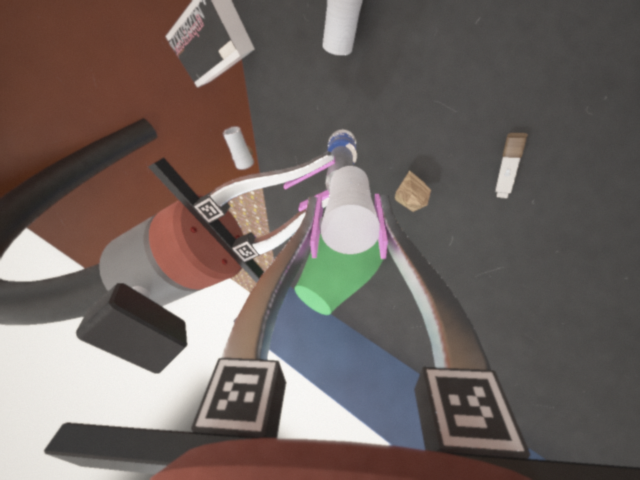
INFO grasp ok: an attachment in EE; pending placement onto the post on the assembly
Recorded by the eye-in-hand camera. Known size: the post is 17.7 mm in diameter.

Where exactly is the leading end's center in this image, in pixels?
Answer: (349,184)
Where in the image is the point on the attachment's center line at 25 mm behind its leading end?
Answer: (349,203)
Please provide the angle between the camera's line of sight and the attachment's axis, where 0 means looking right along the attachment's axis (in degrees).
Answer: 24
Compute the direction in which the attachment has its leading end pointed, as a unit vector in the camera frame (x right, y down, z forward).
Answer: [0.08, -0.59, 0.81]
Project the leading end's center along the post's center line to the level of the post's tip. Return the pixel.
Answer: (349,183)
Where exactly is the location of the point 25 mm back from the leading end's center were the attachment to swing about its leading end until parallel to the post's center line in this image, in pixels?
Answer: (349,203)
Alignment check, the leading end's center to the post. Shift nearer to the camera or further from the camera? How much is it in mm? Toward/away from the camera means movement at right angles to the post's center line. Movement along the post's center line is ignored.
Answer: 0.5 mm further
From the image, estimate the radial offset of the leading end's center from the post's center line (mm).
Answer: 5.9
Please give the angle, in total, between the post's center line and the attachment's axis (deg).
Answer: 0
